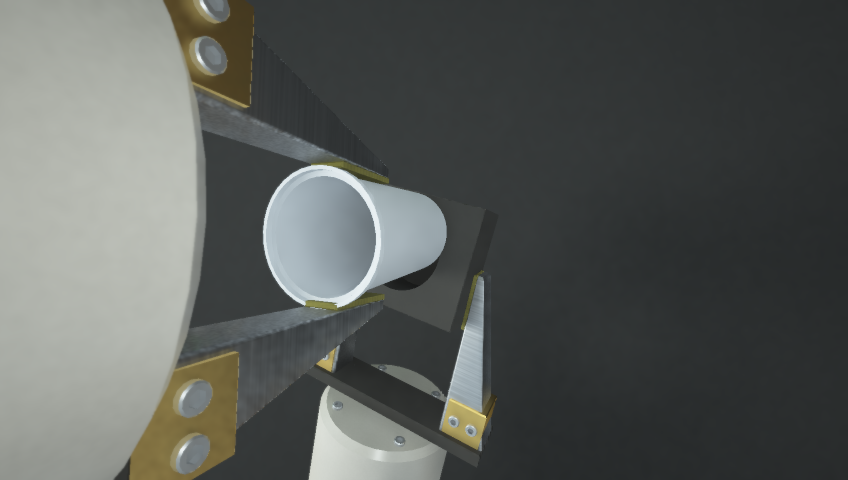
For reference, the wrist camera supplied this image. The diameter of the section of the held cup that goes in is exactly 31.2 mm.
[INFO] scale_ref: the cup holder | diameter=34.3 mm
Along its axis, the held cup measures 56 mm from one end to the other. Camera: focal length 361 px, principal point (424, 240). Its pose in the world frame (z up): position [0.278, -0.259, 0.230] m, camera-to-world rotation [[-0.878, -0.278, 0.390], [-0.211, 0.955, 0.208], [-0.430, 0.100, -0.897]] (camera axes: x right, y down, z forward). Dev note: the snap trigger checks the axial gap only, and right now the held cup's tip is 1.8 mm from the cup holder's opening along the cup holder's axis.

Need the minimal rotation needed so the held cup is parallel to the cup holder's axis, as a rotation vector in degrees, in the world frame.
[4, 2, 0]

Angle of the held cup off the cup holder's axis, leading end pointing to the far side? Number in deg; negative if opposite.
1

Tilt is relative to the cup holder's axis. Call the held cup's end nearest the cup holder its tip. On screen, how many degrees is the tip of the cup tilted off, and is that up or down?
4°, up

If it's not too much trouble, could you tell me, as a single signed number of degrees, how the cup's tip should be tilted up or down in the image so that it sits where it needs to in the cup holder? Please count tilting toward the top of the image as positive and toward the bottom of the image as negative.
-4°

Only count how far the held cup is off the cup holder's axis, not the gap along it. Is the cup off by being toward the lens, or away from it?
Toward the lens, 4 mm.

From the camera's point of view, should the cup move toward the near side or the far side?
Toward the far side.

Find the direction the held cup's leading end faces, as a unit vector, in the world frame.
[0.04, 0.06, -1.00]

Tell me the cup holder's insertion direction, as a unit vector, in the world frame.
[0.01, 0.13, -0.99]

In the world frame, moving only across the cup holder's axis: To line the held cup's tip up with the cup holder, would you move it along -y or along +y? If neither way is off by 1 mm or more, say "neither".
+y

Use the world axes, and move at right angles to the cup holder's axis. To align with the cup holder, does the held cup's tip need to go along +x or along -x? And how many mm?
+x, 3 mm

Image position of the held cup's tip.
(409, 231)

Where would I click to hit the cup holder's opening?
(400, 248)

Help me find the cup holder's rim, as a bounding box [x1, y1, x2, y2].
[365, 206, 439, 290]

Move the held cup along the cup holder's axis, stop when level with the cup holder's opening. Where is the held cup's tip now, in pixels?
(411, 231)

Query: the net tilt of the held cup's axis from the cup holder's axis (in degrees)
5 degrees
